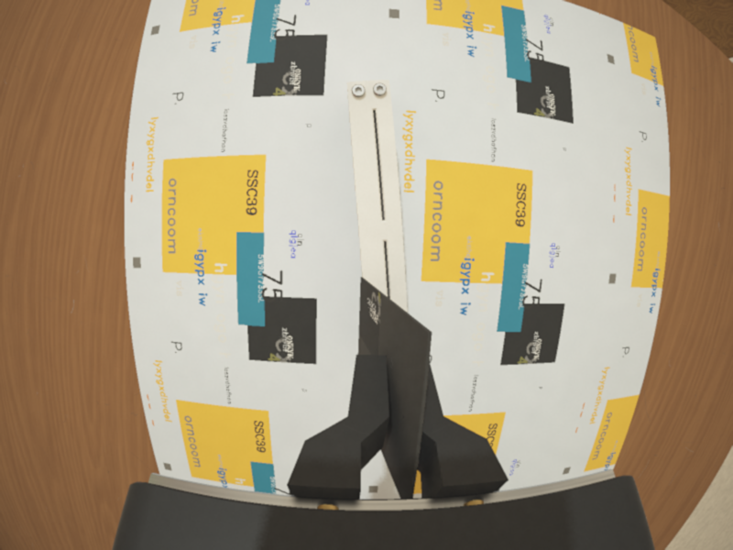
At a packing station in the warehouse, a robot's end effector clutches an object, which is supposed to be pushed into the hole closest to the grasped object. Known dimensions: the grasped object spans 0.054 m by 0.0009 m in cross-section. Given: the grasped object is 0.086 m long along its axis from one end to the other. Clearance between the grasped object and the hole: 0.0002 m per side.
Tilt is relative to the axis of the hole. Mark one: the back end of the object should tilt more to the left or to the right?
left
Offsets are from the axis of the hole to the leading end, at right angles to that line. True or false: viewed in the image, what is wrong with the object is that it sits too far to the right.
False
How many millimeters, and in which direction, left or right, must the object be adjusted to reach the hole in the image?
17.1 mm, right
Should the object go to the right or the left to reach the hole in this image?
The right
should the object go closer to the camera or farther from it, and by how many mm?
closer to the camera, 11.7 mm
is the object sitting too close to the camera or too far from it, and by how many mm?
too far from the camera, 11.7 mm
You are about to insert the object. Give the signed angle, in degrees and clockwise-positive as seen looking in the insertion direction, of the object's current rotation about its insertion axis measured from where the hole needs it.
+6°
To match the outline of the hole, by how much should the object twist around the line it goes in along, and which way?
Anticlockwise, 6°.
